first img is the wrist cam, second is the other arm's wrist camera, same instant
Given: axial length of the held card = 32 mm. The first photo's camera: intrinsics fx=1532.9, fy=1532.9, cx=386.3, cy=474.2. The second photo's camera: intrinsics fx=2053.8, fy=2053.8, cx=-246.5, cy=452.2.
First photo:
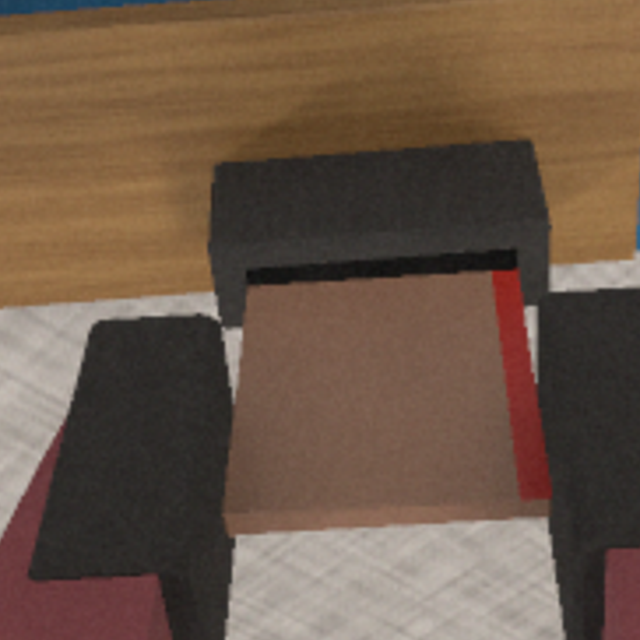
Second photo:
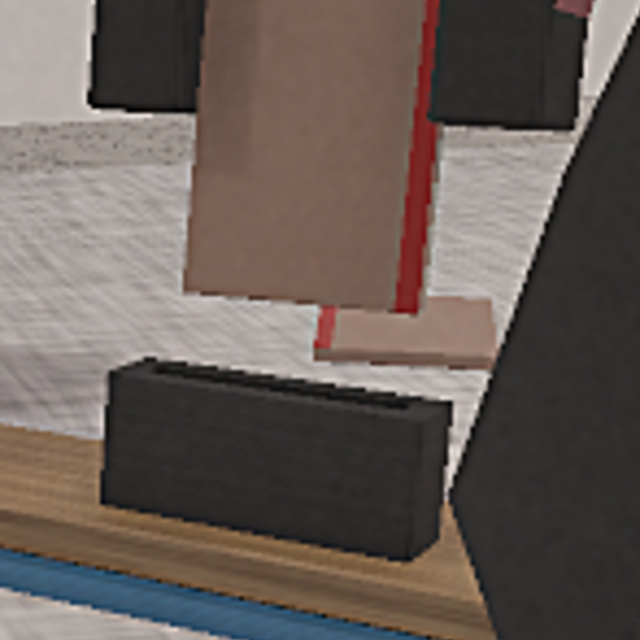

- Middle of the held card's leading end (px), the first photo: (383, 287)
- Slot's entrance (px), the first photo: (382, 275)
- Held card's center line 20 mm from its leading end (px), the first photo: (385, 419)
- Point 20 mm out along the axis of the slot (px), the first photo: (393, 416)
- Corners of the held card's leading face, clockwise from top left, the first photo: (248, 285), (517, 268), (518, 288), (250, 305)
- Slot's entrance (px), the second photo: (276, 387)
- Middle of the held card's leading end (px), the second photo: (299, 303)
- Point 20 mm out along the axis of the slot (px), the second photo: (294, 183)
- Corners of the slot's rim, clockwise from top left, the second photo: (148, 371), (163, 365), (412, 402), (400, 409)
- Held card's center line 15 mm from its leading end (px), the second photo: (314, 150)
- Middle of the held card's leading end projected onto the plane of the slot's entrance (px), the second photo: (293, 379)
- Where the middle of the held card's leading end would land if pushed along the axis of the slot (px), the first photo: (379, 237)

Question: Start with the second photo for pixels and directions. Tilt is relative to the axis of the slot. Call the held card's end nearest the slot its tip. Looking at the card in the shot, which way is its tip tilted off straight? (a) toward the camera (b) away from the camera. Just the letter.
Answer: a

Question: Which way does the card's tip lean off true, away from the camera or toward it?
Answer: Toward

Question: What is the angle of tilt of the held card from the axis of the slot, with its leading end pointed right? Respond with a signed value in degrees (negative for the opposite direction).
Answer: 0

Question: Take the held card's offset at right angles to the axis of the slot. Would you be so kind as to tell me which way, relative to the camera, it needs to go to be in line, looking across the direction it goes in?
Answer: Toward the camera

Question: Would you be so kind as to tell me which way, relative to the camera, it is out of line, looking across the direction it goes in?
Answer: Away from the camera

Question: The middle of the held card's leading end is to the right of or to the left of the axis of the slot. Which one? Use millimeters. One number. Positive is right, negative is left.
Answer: 1.5

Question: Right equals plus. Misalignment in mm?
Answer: 1.5 mm

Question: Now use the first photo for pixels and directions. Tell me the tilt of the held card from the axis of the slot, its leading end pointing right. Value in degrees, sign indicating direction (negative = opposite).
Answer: 2

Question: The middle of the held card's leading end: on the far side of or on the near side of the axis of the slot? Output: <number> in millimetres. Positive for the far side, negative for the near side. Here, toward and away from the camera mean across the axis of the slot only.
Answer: -4.5

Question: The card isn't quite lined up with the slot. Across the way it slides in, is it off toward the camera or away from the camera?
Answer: toward
